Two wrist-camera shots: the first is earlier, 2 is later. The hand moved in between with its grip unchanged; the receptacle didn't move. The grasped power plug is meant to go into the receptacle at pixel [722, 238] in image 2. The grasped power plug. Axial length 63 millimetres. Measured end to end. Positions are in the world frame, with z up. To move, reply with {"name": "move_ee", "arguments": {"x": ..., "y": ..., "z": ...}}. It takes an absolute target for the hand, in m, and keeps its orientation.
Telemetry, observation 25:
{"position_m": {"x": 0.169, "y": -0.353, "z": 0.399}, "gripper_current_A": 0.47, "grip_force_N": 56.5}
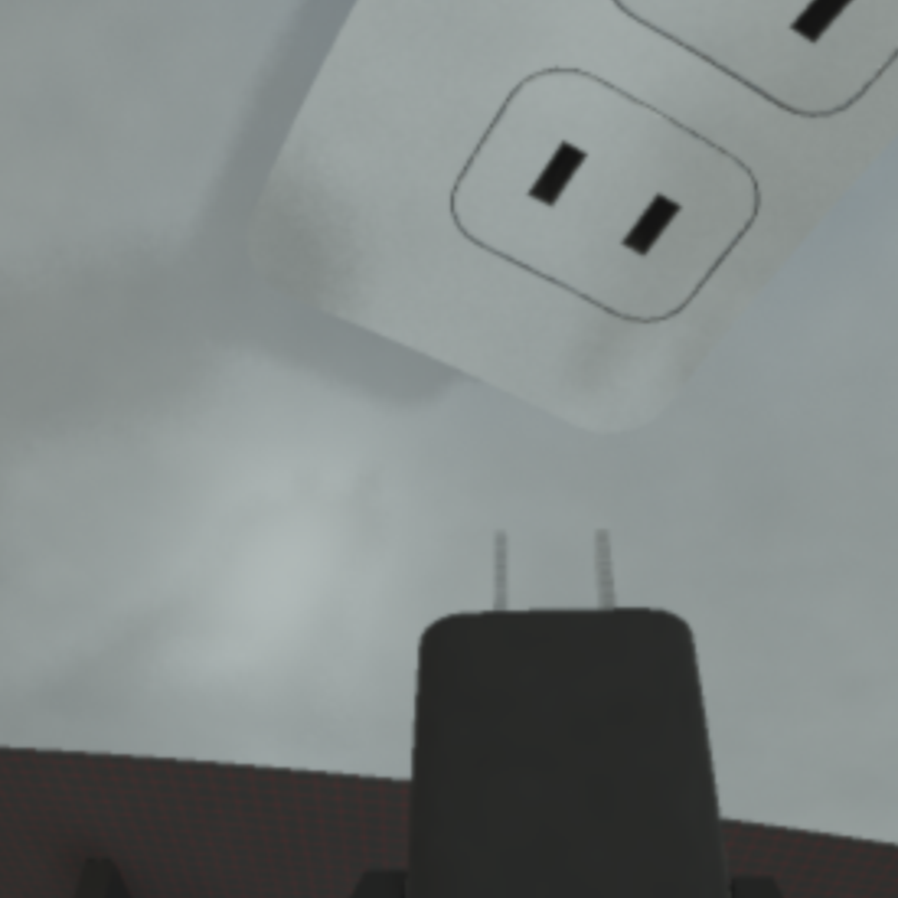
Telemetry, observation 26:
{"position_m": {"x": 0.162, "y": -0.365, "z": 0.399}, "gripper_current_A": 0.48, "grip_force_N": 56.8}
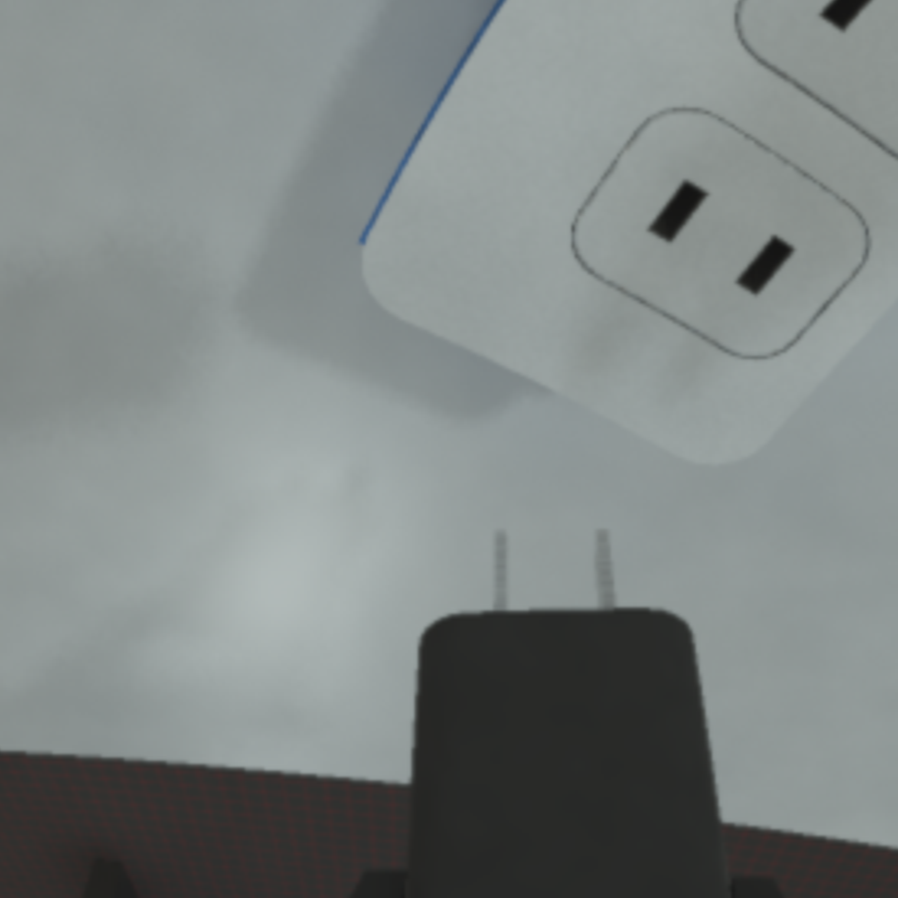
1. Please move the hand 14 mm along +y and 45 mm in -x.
{"name": "move_ee", "arguments": {"x": 0.117, "y": -0.351, "z": 0.399}}

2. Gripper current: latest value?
0.48 A
